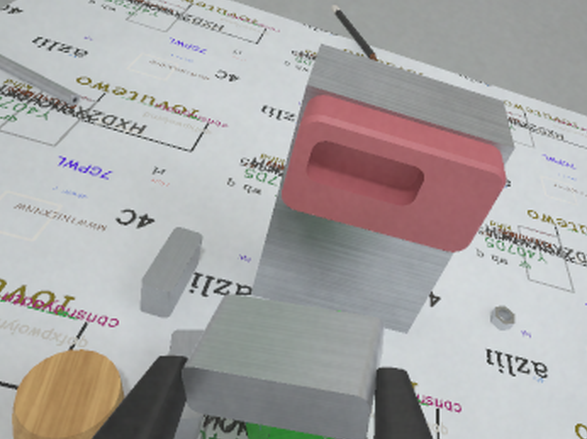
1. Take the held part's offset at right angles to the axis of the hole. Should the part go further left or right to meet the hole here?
right

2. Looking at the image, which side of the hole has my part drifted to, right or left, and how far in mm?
Left, 11 mm

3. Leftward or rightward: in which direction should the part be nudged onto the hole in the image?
Rightward

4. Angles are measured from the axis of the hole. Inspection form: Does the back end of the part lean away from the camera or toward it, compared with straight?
The back end leans 6° toward the camera.

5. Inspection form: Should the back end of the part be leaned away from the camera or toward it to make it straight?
The back end should be leaned 6° away from the camera.

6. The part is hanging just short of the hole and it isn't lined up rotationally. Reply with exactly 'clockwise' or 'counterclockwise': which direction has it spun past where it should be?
counterclockwise

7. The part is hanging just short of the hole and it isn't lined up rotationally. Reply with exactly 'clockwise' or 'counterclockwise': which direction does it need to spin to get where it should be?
clockwise

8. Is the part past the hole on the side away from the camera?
No

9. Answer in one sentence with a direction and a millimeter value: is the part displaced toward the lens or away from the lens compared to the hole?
It is displaced 21 mm toward the lens.

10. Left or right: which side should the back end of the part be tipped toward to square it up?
Right

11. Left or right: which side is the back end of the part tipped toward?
Left

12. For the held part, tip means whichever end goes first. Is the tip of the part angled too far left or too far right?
Too far right
